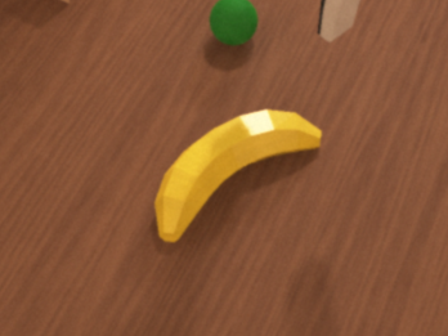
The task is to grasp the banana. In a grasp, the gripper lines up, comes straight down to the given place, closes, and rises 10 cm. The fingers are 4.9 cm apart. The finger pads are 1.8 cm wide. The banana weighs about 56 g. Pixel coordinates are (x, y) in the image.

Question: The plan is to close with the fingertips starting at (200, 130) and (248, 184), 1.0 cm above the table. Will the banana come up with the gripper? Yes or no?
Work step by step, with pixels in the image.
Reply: Way in: clear.
The fingers overlap it by 1.7 cm from their tips.
Width at the pads: 3.2 cm
Once gripped, the pads press on it head-on.
Weight: about 56 g
Center of mass: (228, 158), 0.5 cm horizontally from the middle of where it's gripped
The pads can hold that.
Answer: Yes
